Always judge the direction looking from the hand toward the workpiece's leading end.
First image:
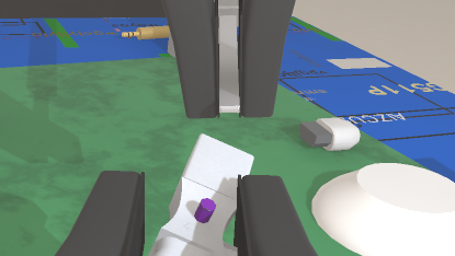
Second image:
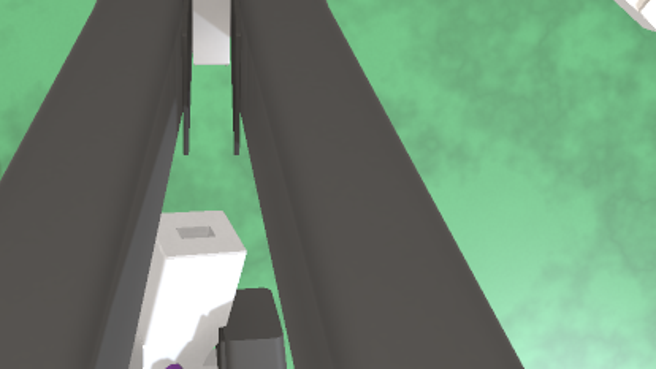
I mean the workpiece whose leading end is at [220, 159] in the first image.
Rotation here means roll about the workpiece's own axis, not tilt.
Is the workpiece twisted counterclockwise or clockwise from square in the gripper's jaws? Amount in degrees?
17.6° clockwise

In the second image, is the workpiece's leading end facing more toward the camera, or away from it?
Toward

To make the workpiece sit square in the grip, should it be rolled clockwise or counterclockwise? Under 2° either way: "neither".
Counterclockwise
